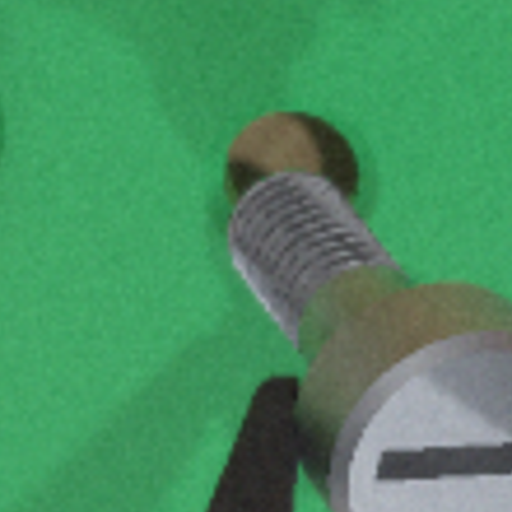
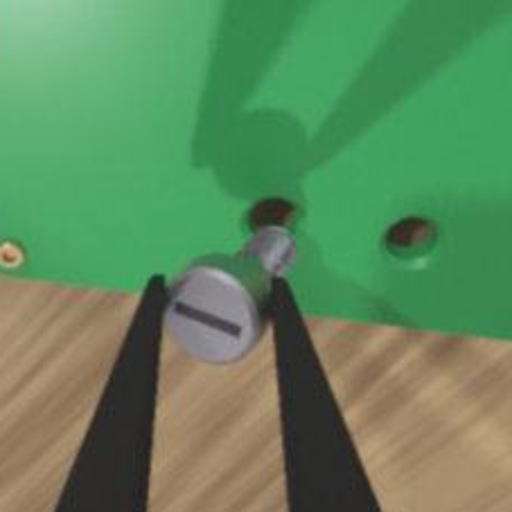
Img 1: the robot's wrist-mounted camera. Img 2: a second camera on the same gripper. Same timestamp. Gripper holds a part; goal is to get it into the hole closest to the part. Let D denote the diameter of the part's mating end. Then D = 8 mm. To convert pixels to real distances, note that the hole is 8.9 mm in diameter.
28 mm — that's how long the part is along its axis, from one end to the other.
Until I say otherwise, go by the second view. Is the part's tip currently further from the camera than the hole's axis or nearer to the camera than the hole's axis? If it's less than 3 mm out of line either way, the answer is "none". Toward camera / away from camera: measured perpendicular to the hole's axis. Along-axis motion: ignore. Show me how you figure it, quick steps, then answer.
The second view: leading end at (275, 247), hole at (273, 224)
The first view: leading end at (284, 224), hole at (290, 183)
Let g be the gap along the axis, d the offset away from the second view's camera, and s the offset to the right in the second view
s ≈ 0.1 mm
In the second view it looks 3.8 mm out along the axis: 0.56 g + 0.83 d = 3.8
In the first view it looks 2.6 mm out along the axis: 0.3 g - 0.92 d + 0.25 s = 2.6
Solving: g = 7.4 mm, d = -0.4 mm
Answer: none
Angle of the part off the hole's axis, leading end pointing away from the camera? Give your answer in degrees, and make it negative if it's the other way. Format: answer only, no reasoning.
+14
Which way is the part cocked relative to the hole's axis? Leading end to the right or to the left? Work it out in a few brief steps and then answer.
Leading end at (275, 247)
20 mm back along its center line: (228, 297)
If it were straight, that would be at (281, 326)
The difference has a component of 50.4 px to the left
At about 6.77 px/mm, that's 50.4 / 6.77 = 7.4 mm
Its tail end leans asin(7.4 / 20) = 22° that way, so its leading end points to the right
Answer: right
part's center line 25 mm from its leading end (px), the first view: (444, 434)
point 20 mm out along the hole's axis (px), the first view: (274, 285)
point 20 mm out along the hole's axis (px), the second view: (278, 297)
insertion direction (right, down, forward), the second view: [0.02, -0.62, 0.78]
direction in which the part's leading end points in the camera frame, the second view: [0.41, -0.41, 0.81]
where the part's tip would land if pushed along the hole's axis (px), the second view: (273, 222)
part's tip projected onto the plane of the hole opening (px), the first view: (289, 189)
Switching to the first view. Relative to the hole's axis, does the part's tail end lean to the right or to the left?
right
